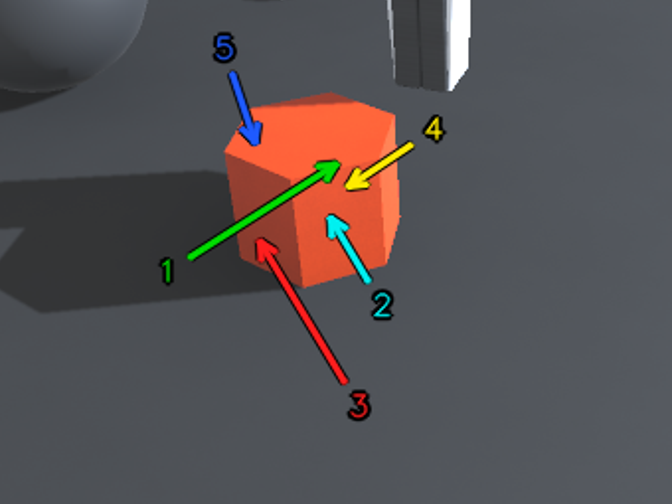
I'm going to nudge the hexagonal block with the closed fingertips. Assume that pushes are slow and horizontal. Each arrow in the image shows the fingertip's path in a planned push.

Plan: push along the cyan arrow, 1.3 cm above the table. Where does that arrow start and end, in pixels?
From (367, 280) to (330, 218)

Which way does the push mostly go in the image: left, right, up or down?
up

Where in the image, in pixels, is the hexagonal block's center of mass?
(317, 186)

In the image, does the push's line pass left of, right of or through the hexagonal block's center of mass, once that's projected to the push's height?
Through it

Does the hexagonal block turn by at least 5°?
No.
